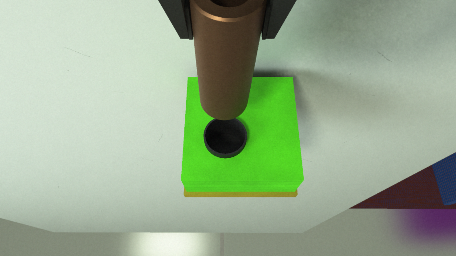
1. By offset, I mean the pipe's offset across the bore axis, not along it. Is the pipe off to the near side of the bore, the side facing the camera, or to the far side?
far
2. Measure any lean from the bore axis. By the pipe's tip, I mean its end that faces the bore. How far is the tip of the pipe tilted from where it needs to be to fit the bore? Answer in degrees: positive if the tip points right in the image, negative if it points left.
-1.7°
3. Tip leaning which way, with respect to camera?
Away from the camera.
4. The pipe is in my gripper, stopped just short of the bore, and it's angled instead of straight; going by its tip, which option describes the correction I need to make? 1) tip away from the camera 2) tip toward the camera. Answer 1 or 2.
2
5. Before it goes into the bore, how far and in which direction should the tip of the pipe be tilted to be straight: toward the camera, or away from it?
2.1° toward the camera
